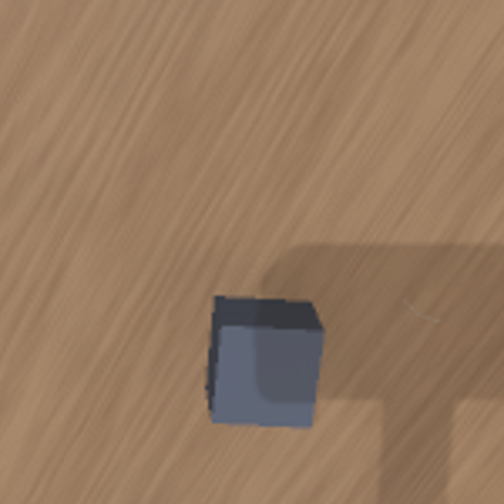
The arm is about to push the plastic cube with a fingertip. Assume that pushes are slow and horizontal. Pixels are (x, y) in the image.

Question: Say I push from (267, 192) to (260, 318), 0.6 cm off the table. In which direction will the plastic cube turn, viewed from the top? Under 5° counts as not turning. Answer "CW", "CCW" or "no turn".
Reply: no turn
